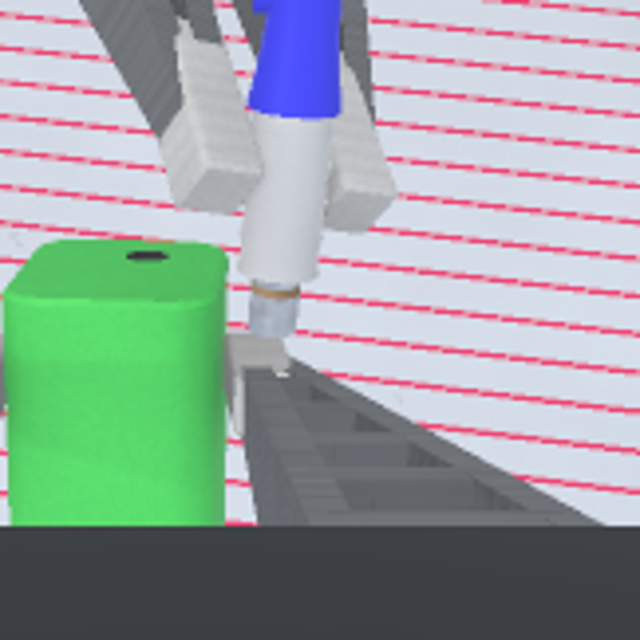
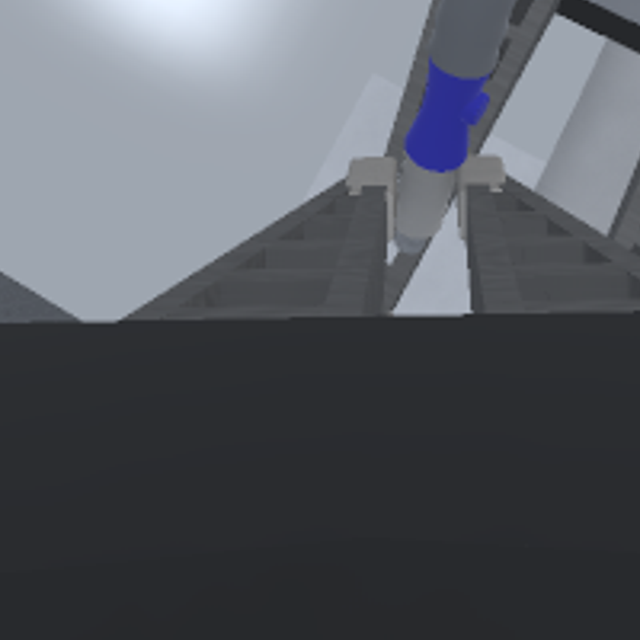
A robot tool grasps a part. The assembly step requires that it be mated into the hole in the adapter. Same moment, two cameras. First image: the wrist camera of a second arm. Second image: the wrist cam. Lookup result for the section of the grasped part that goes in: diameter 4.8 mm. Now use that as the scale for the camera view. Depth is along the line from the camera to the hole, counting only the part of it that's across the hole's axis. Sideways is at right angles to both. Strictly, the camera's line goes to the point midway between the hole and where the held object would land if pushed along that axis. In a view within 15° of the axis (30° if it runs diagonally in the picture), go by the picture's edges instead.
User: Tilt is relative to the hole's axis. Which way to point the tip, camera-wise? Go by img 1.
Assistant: Toward the camera.
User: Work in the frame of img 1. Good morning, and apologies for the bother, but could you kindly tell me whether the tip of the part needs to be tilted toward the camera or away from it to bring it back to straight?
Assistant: Toward
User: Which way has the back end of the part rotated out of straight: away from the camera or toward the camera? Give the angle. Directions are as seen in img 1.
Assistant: Toward the camera, 4°
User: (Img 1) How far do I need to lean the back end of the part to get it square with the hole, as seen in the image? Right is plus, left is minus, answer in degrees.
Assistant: -4°
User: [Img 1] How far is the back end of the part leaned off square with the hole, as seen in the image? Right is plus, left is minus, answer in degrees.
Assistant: 4°
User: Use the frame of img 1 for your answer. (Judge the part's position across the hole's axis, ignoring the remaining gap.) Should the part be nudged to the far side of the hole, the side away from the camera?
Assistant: Yes
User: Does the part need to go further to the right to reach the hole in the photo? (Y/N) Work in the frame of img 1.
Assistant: N
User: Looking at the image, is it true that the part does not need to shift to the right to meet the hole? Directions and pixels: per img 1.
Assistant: Yes
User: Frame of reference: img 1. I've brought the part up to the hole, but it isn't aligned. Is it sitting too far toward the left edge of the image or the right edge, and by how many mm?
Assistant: The right edge, 13.6 mm
